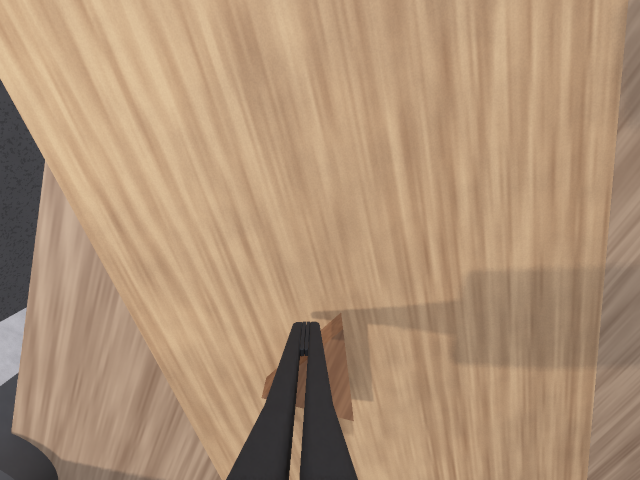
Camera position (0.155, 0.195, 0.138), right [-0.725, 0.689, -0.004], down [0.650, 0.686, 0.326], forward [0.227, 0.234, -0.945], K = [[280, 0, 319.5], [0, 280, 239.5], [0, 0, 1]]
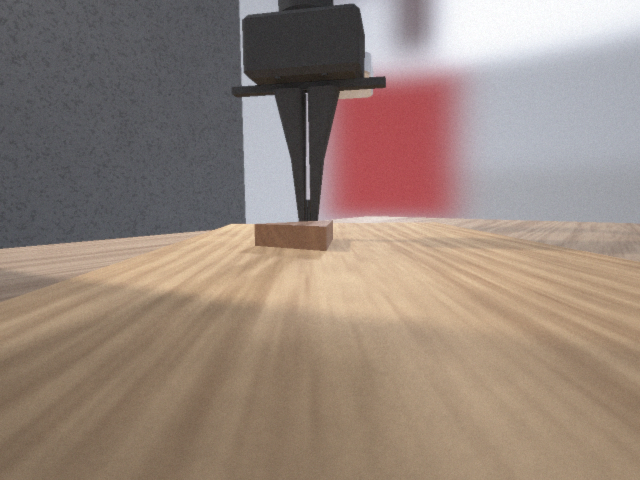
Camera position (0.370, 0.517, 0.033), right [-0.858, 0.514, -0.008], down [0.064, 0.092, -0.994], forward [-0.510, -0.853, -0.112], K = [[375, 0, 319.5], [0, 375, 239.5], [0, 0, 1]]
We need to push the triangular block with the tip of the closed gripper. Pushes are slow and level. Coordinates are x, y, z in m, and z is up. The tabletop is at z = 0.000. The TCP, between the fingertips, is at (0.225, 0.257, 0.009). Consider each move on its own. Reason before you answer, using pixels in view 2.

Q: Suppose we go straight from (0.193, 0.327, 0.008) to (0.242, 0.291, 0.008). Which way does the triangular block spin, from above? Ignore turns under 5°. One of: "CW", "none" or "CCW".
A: Center of mass: (305, 234)
Path: (400, 233) to (310, 233)
The line of the push goes through the center of mass.
That leaves almost no lever to turn it.
Answer: none

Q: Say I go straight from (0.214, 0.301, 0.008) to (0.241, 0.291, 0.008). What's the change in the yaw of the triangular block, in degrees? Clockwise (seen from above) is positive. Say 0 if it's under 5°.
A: Center of mass: (305, 234)
Path: (352, 232) to (312, 233)
Looking along the push, its line passes 0.001 m left of the center of mass.
That leaves almost no lever to turn it.
Answer: 0

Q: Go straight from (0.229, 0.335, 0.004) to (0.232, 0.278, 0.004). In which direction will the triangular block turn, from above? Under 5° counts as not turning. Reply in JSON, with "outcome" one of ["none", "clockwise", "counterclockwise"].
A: Center of mass: (305, 234)
Path: (364, 244) to (314, 236)
Looking along the push, its line passes 0.014 m right of the center of mass.
Pushing on the right turns it counterclockwise.
Answer: {"outcome": "counterclockwise"}
